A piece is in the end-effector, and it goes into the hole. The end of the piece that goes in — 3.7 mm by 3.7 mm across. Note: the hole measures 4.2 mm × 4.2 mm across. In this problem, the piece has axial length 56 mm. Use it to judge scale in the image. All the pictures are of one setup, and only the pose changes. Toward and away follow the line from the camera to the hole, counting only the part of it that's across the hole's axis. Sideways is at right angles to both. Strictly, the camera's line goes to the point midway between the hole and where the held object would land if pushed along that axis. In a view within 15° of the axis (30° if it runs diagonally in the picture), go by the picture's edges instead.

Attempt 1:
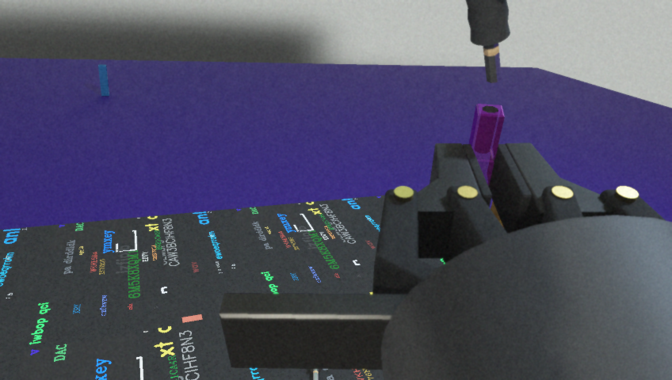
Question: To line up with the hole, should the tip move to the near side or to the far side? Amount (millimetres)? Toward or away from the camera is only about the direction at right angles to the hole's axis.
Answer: 2 mm to the far side
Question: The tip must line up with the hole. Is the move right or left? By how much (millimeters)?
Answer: 1 mm right
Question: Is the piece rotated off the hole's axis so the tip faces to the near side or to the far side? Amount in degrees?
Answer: 17° to the far side

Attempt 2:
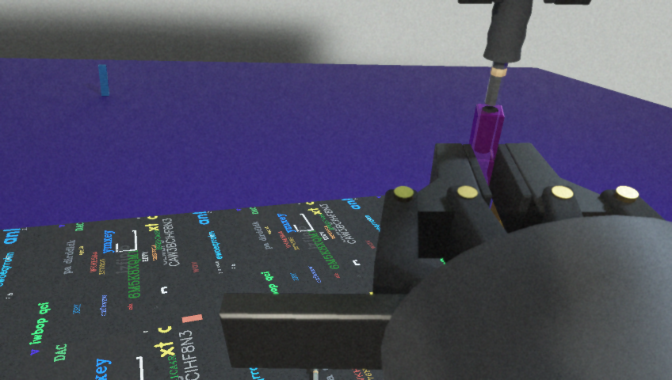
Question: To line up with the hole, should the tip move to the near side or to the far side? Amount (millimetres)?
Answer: 0 mm
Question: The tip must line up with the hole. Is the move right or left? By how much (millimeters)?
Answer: 0 mm

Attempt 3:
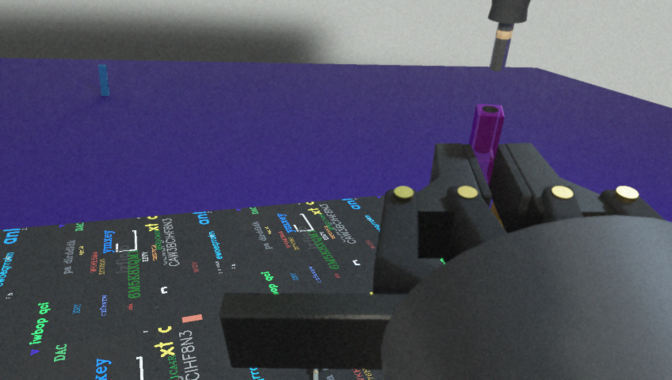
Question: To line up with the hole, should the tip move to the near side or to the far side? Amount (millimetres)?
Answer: 1 mm to the near side
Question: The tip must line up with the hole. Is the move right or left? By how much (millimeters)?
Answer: 0 mm
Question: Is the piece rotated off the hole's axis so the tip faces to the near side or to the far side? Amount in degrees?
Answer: 0°

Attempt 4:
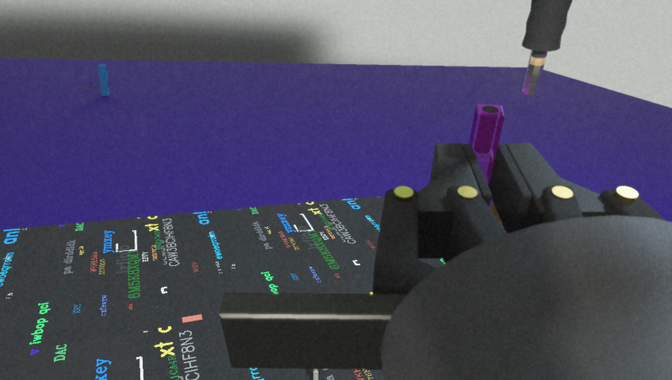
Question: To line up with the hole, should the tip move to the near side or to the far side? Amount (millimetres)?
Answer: 5 mm to the near side
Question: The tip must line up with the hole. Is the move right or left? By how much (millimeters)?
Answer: 9 mm left
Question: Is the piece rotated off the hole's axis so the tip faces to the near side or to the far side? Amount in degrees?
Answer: 1° to the far side
